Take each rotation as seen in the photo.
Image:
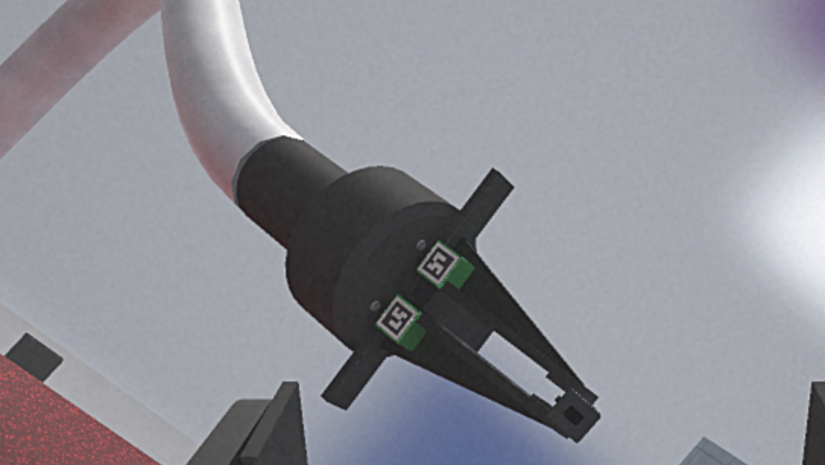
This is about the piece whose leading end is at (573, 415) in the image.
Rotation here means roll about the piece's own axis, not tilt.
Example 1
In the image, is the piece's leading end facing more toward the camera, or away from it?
toward
